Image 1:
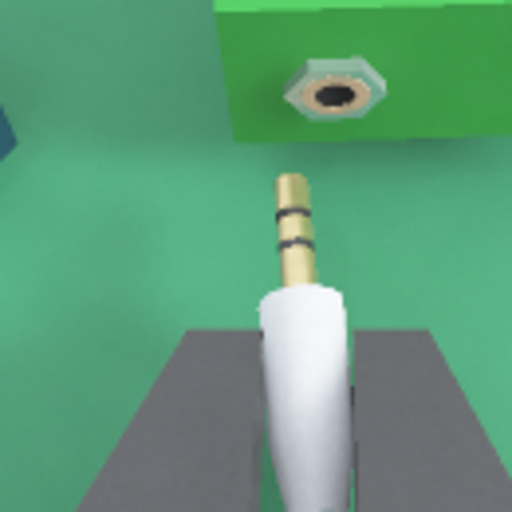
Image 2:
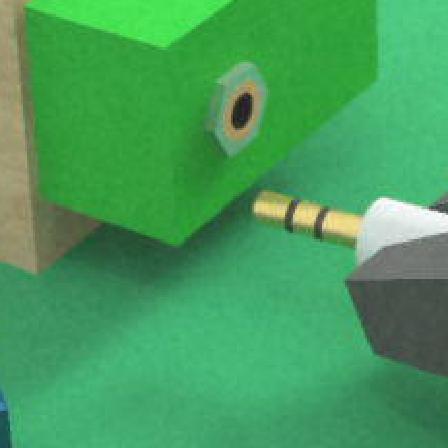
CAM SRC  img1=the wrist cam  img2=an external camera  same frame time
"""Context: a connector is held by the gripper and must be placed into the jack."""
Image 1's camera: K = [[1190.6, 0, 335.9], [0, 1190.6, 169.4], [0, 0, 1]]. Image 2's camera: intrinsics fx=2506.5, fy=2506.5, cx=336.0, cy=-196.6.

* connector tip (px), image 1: [290, 178]
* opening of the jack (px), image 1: [335, 95]
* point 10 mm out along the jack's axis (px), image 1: [339, 184]
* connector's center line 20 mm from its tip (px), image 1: [305, 362]
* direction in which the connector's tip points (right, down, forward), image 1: [-0.09, -0.86, 0.51]
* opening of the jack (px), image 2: [242, 111]
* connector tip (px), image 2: [258, 206]
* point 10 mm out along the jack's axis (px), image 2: [321, 135]
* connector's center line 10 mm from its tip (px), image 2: [341, 228]
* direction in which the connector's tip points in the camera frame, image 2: [-0.87, -0.15, 0.47]
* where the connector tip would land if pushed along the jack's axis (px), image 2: [219, 193]
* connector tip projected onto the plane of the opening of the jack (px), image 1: [289, 136]
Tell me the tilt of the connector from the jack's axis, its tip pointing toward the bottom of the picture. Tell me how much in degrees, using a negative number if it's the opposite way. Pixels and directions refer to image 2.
3.1
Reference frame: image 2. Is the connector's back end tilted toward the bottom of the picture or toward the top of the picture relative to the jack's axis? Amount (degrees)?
3.1° up
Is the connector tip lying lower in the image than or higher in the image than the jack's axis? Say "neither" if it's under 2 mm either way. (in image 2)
lower
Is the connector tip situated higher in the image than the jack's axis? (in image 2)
no
